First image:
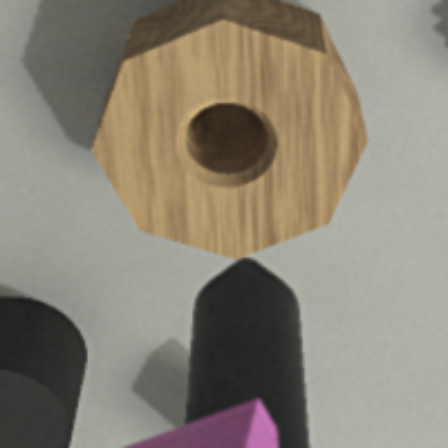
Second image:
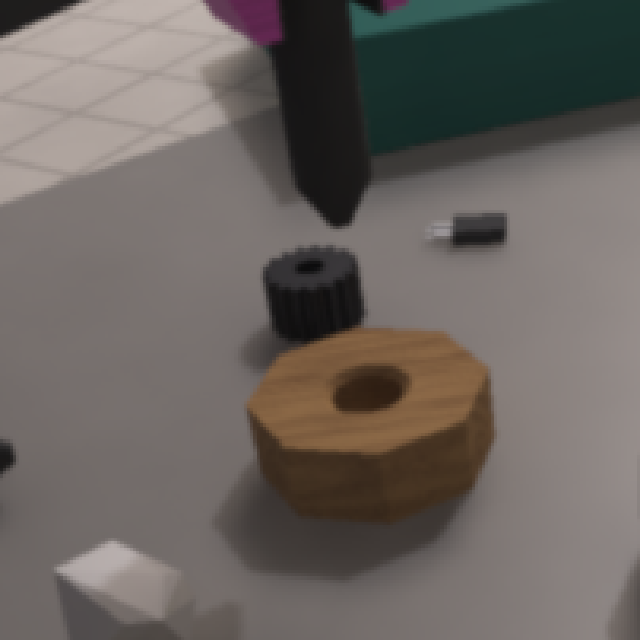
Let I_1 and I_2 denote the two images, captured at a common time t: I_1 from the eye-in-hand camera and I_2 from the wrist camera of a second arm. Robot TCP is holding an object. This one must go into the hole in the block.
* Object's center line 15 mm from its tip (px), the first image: (246, 356)
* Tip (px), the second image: (340, 223)
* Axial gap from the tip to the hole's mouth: 30 mm
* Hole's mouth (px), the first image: (226, 144)
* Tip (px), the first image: (246, 269)
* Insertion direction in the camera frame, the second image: [0.08, 0.77, 0.63]
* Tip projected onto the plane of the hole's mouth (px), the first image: (246, 143)
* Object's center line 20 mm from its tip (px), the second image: (321, 106)
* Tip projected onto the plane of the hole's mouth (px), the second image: (364, 378)
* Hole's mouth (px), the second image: (366, 388)
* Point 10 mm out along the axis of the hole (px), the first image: (225, 180)
